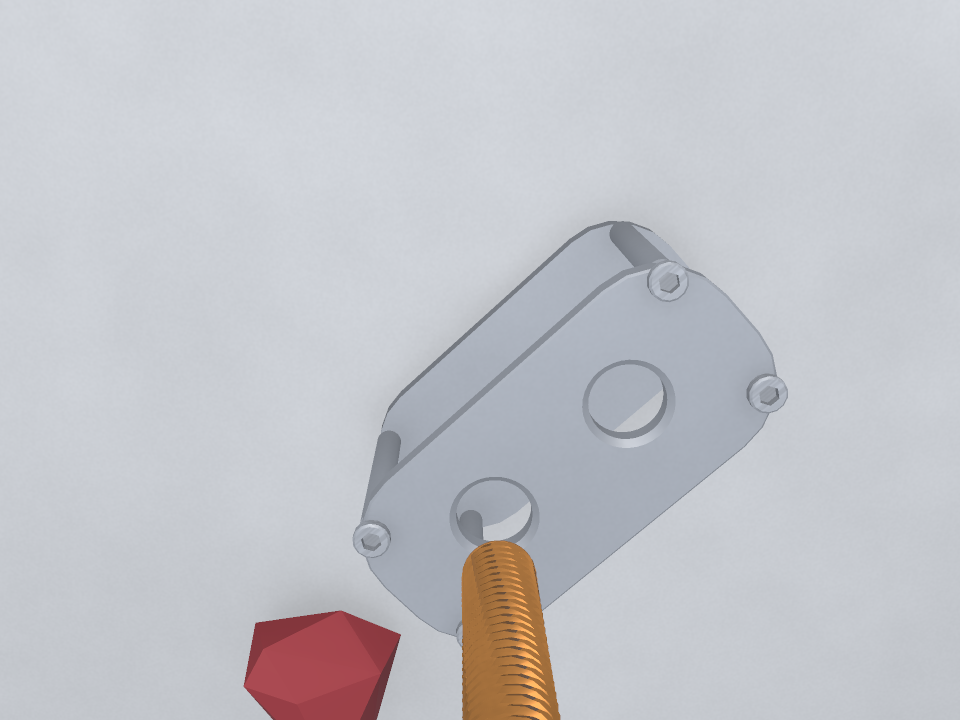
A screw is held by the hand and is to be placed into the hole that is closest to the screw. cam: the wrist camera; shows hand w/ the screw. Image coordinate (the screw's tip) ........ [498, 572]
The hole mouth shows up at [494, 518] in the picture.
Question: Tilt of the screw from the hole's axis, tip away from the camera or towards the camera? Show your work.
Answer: Tip at [498, 572]
30 mm back along its center line: [507, 677]
If it were straight, that would be at [508, 689]
The difference has a component of 11.2 px towards the camera
At about 6.6 px/mm, that's 11.2 / 6.6 = 1.7 mm
Its back end leans asin(1.7 / 30) = 3° that way, so its tip points away from the camera
Final answer: Away
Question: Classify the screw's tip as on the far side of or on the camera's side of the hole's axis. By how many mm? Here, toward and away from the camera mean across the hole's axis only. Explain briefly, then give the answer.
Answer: Tip at [498, 572], hole at [494, 518]
Gap along the axis ≈ 12.0 mm
Pushed straight in, it lands at [495, 537]
Its miss has a component of 19.4 px away from the camera
Scale that way ≈ 5.3 px/mm
Offset = 19.4 / 5.3 = 3.7 mm
Final answer: Far side, 3.7 mm
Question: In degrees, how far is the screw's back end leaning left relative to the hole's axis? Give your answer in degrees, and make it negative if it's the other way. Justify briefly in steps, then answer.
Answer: Tip at [498, 572]
30 mm back along its center line: [507, 677]
If it were straight, that would be at [508, 689]
The difference has a component of 0.0 px right
At about 7.74 px/mm, that's 0.0 / 7.74 = 0.0 mm
Its back end leans asin(0.0 / 30) = 0° that way
Final answer: 0
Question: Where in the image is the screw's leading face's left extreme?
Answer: [462, 575]
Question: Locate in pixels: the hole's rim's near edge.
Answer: [491, 483]
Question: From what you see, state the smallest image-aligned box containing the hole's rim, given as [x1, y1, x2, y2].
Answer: [456, 483, 532, 552]
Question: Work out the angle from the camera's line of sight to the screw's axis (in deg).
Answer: 26 deg
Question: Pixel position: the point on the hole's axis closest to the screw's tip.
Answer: [497, 552]
